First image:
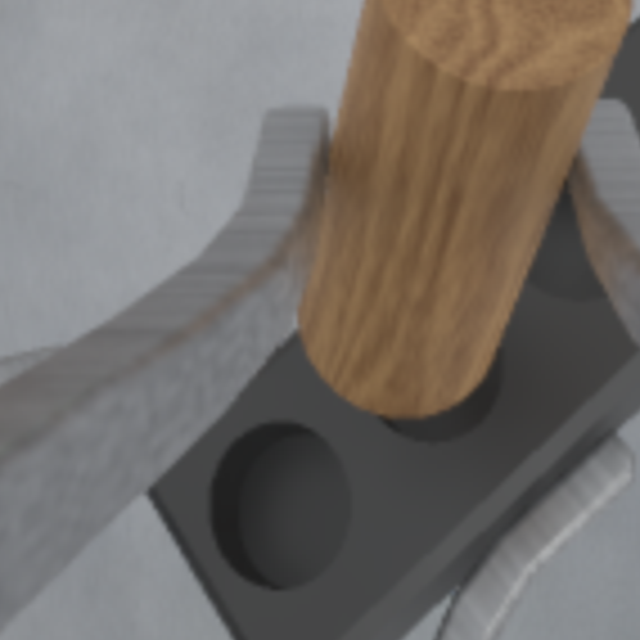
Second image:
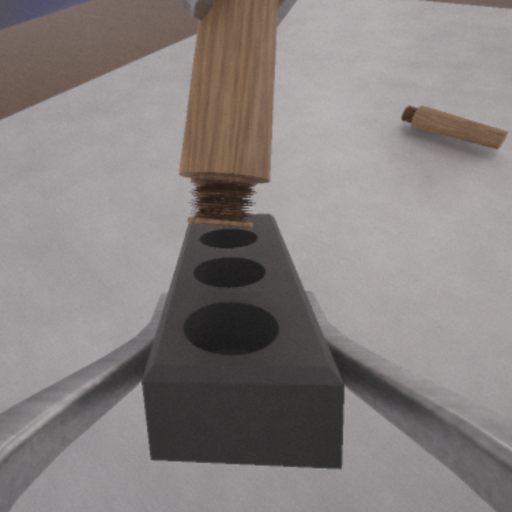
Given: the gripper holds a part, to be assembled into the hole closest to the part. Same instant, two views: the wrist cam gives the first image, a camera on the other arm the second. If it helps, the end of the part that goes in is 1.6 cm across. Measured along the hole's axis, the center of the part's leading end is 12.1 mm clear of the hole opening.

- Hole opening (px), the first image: (429, 362)
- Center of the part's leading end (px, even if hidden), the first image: (387, 339)
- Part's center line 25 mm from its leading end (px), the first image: (411, 265)
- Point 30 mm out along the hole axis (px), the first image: (368, 307)
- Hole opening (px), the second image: (229, 271)
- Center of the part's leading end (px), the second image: (219, 225)
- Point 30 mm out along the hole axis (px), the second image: (223, 146)
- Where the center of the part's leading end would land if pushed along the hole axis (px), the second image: (222, 273)
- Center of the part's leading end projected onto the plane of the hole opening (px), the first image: (411, 359)
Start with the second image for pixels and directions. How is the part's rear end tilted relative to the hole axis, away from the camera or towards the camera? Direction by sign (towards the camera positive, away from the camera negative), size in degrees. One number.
-17
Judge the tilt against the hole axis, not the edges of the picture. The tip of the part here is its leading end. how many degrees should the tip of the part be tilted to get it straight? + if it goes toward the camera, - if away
-17°
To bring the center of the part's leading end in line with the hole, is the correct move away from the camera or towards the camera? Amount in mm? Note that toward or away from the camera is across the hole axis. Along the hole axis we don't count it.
1 mm away
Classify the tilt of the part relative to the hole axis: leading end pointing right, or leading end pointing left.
Left
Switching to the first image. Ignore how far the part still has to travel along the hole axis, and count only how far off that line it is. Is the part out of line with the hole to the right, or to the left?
left
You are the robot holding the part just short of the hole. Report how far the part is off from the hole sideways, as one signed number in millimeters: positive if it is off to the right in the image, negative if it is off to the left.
-2 mm
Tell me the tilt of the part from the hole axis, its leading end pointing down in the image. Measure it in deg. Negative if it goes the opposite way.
+4
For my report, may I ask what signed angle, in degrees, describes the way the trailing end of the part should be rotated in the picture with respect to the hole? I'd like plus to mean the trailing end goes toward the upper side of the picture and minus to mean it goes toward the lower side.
-4°
